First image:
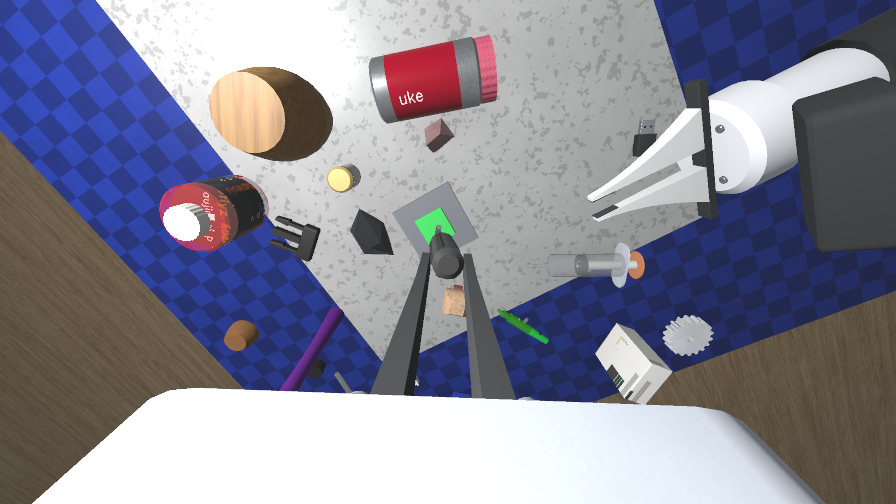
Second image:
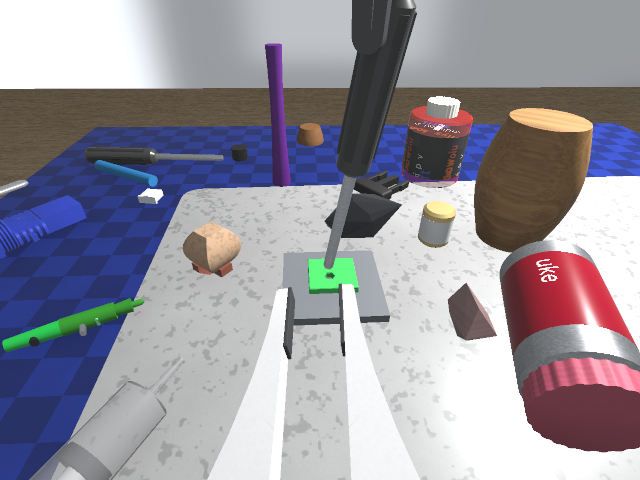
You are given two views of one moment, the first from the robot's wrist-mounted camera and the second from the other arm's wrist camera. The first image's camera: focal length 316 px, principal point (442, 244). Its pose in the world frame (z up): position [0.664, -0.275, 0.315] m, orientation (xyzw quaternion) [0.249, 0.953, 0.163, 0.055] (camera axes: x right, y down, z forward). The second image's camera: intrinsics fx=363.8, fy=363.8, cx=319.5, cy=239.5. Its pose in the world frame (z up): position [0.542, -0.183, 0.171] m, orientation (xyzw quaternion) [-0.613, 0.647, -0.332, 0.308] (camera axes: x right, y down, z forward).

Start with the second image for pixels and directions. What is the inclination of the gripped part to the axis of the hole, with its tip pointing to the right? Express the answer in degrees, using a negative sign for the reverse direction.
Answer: -8
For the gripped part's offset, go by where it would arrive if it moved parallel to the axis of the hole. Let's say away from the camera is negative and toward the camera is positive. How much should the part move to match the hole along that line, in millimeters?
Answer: +1.5 mm
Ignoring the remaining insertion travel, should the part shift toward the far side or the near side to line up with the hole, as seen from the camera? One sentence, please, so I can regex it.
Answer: It should shift toward the near side.
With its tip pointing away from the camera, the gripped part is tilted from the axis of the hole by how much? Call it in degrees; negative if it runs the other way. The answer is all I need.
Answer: 8
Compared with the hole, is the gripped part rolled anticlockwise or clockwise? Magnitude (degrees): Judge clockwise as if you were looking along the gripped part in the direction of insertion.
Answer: Can't tell exactly from this view: somewhere between 31° clockwise and 5° anticlockwise. A closer look or another angle would help.
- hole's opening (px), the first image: (439, 228)
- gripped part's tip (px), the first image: (437, 231)
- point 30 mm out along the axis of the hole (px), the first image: (438, 238)
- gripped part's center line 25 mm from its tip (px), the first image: (438, 234)
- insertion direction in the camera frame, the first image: [0.02, -0.34, 0.94]
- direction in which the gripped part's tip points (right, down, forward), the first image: [-0.05, -0.15, 0.99]
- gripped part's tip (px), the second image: (328, 266)
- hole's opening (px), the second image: (329, 275)
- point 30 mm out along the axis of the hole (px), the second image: (330, 238)
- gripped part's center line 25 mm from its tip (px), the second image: (334, 238)
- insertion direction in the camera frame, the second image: [-0.01, 0.81, 0.59]
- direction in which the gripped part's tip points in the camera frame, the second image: [-0.15, 0.70, 0.70]
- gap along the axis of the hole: 6.6 mm
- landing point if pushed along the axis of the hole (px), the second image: (327, 274)
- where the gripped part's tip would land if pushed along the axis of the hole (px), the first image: (438, 229)
